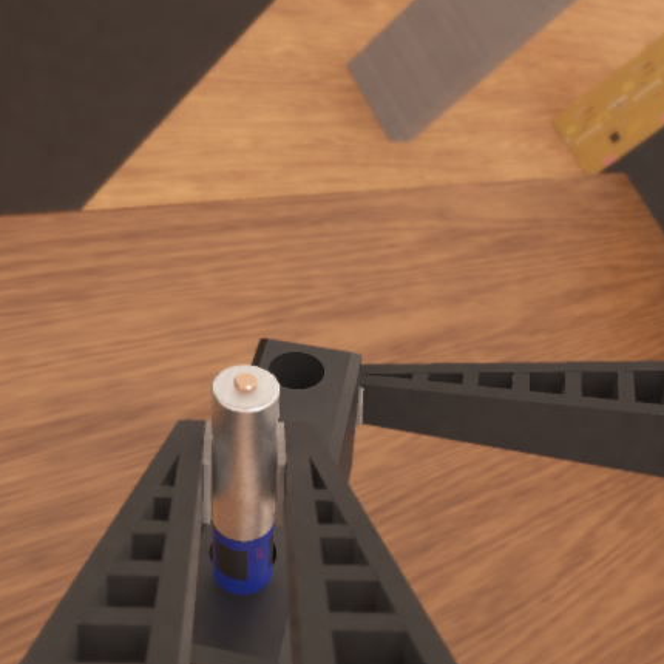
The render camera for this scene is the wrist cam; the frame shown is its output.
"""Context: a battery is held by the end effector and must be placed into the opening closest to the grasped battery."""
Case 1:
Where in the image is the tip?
(242, 571)
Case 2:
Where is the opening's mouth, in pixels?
(242, 552)
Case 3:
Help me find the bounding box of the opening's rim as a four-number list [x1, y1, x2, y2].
[209, 526, 276, 579]
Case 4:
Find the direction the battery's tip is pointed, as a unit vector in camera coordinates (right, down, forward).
[0.00, 0.82, 0.57]
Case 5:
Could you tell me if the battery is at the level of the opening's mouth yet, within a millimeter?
Yes
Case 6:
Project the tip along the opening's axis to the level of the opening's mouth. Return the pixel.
(242, 573)
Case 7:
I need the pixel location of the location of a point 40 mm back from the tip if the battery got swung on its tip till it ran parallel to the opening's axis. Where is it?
(245, 405)
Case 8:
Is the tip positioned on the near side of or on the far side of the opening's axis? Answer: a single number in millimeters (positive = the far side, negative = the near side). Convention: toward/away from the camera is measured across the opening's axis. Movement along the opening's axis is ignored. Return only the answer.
-4.6
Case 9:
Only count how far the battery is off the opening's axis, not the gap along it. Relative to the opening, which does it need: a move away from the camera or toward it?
away
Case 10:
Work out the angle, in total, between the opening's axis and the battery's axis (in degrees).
0.0°
